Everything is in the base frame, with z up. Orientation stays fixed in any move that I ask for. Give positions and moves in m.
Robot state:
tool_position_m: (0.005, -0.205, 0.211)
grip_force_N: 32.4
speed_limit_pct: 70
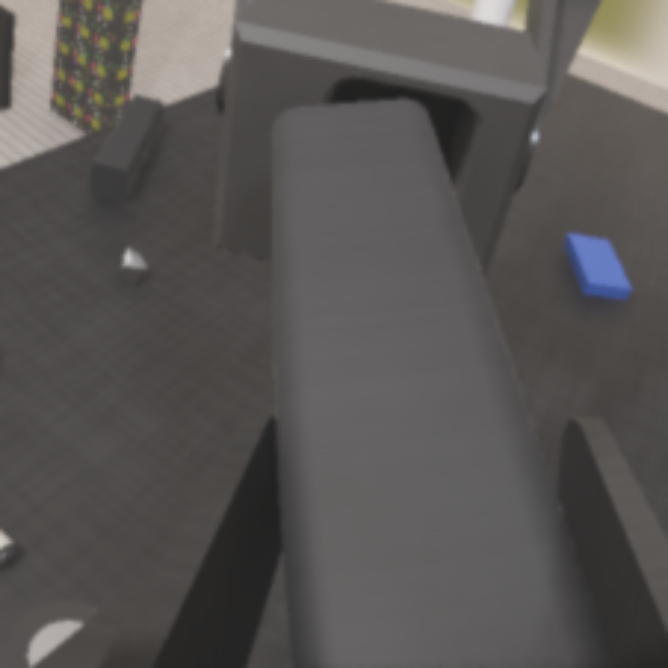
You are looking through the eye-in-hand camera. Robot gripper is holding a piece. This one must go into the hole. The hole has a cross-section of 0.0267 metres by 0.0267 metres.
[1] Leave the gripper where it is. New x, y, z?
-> (0.005, -0.205, 0.211)
